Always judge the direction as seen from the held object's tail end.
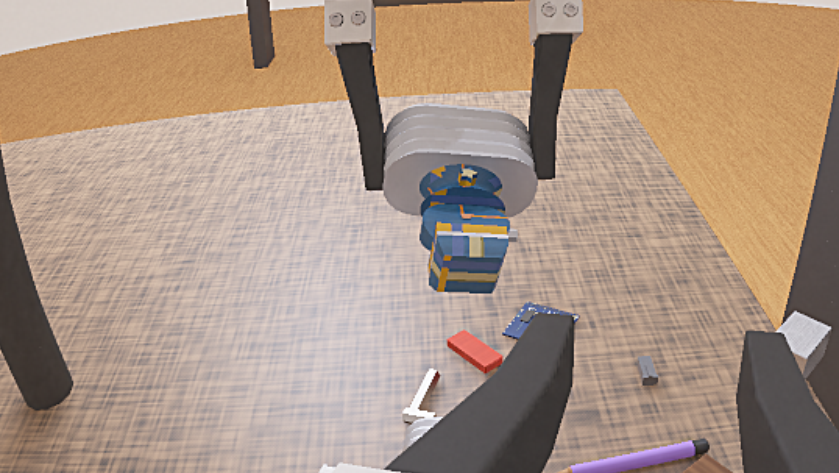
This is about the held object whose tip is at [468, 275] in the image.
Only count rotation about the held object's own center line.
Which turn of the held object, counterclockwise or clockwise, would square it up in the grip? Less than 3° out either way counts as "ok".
clockwise
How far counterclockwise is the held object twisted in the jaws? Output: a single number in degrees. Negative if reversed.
10.2
